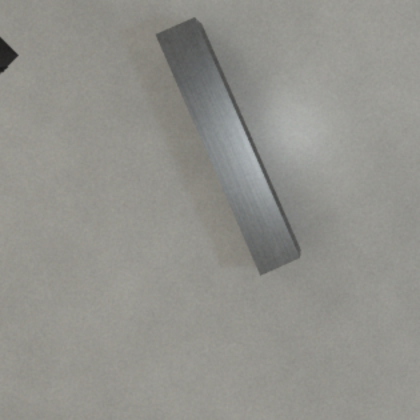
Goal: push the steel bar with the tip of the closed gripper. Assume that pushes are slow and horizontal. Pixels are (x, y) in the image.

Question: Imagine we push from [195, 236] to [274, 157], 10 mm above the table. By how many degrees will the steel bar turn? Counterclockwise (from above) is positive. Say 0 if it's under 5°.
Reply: 30
